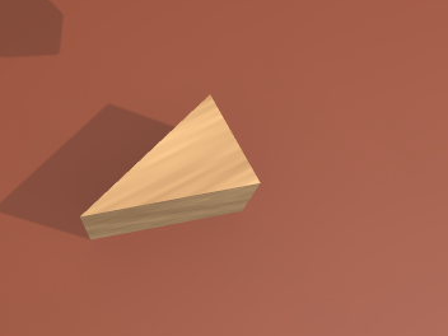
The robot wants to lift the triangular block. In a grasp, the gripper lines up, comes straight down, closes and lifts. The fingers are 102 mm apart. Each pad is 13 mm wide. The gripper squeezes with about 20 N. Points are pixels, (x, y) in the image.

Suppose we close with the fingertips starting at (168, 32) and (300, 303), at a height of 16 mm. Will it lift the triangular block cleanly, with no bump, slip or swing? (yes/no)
yes
